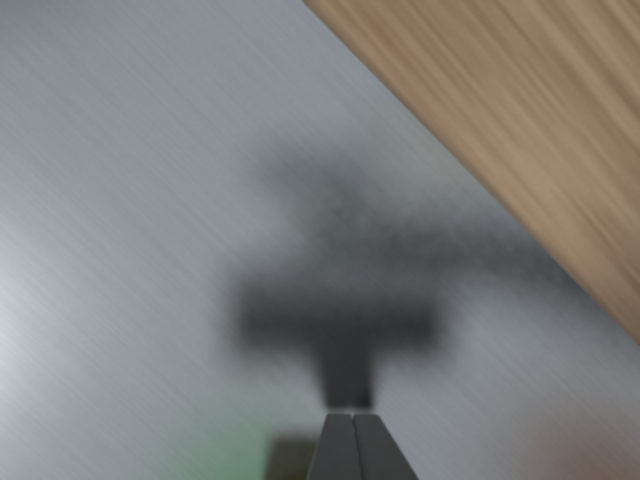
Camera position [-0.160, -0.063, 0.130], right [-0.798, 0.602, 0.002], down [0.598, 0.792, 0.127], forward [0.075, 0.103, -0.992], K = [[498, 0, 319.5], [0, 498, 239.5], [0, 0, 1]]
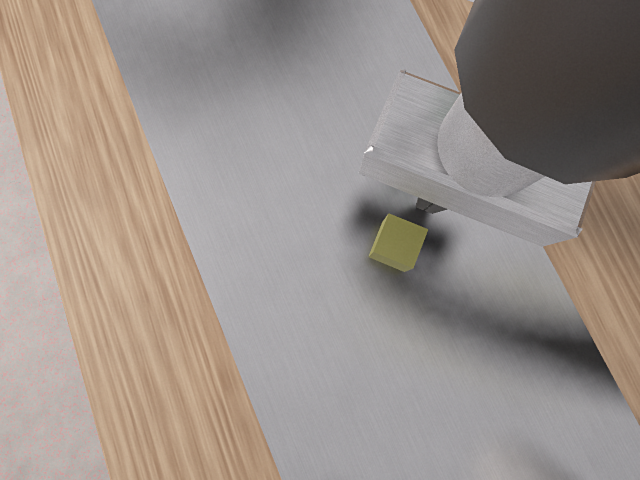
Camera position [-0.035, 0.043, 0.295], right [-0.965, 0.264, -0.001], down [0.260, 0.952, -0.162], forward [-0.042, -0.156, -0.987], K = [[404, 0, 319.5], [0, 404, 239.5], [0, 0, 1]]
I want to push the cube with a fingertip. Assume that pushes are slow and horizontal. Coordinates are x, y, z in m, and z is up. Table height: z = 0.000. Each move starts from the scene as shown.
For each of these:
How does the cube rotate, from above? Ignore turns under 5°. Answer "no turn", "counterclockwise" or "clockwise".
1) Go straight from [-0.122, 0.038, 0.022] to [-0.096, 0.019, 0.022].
clockwise
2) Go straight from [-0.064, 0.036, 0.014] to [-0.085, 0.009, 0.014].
clockwise
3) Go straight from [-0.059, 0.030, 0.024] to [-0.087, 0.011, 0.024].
clockwise
